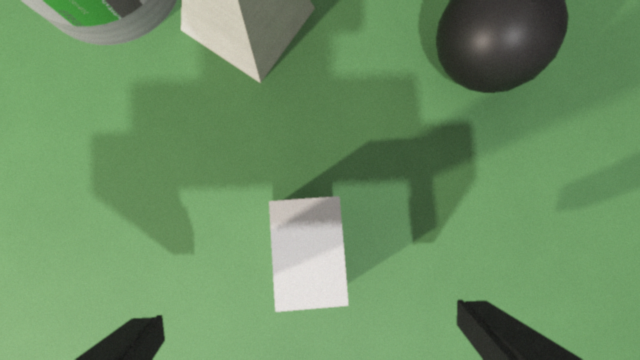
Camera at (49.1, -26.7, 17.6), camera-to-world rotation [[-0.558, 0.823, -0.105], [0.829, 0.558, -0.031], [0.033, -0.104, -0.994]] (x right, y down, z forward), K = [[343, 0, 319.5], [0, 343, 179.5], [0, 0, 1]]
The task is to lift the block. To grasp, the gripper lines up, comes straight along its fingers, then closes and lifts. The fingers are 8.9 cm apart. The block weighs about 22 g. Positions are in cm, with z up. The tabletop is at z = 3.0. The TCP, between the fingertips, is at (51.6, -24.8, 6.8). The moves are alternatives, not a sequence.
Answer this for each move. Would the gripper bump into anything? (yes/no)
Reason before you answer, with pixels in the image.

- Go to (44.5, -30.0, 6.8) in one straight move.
Path of the gripper's tip: (312, 319) to (302, 43)
Height above the table: 3.8 cm to 3.8 cm
Nothing is in the way.
Answer: no

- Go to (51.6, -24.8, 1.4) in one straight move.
Path of the gripper's tip: (312, 319) to (311, 284)
Height above the table: 3.8 cm to -1.6 cm
After 3.8 cm, a finger hits the table at (418, 295).
Answer: yes
